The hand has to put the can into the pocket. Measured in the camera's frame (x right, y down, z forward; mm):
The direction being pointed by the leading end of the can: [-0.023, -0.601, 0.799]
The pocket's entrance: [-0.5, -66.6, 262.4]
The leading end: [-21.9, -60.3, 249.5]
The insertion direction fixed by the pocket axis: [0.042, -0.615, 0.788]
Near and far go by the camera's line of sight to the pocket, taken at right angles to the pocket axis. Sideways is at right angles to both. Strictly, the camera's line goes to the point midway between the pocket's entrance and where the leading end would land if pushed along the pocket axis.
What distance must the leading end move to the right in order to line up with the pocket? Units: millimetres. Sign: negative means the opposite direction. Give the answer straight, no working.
21
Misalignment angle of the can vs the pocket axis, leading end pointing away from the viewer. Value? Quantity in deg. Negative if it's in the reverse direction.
2
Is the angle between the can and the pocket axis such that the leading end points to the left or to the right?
Left
